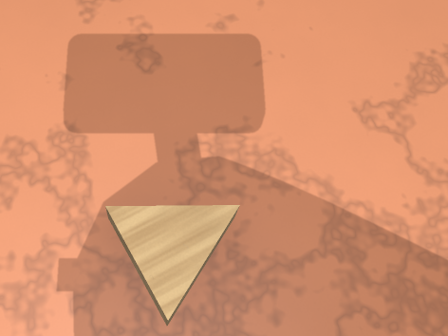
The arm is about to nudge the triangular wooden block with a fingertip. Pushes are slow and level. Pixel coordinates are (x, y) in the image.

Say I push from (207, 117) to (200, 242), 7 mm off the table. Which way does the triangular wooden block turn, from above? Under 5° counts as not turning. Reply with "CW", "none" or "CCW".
CW
